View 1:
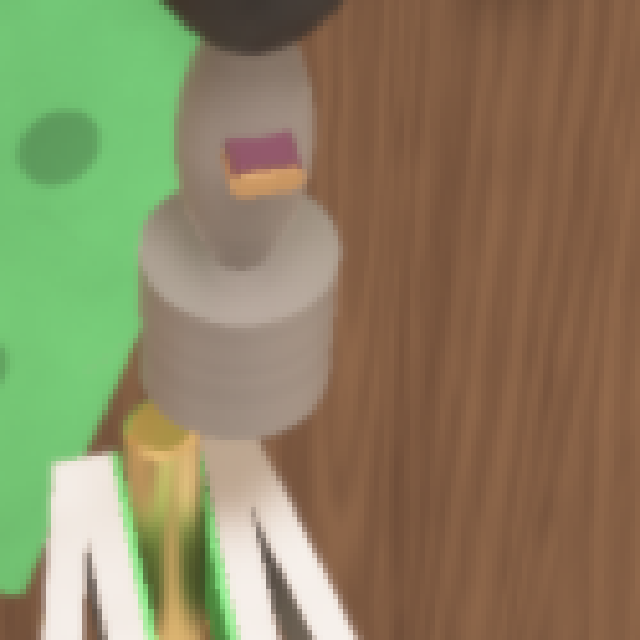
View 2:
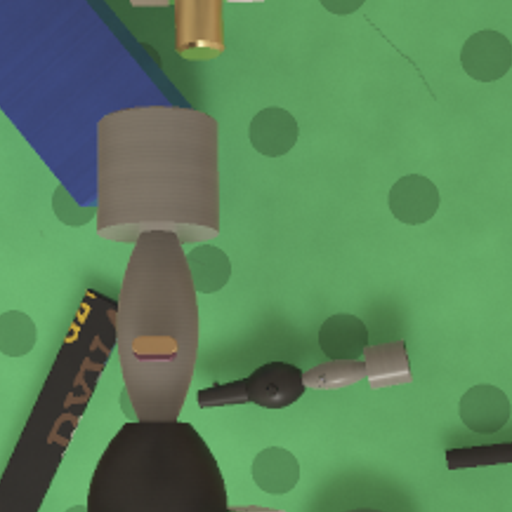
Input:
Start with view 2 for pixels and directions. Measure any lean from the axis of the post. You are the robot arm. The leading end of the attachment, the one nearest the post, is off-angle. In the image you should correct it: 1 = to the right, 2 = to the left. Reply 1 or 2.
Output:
2

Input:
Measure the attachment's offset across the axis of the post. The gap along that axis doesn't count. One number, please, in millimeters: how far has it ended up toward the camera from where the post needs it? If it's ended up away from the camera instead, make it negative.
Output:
+3 mm

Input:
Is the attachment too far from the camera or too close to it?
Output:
Too close to the camera, by 3 mm.

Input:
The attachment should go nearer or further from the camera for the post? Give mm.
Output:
Further, 3 mm.

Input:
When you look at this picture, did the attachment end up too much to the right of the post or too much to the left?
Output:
left

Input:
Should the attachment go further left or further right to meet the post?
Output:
right
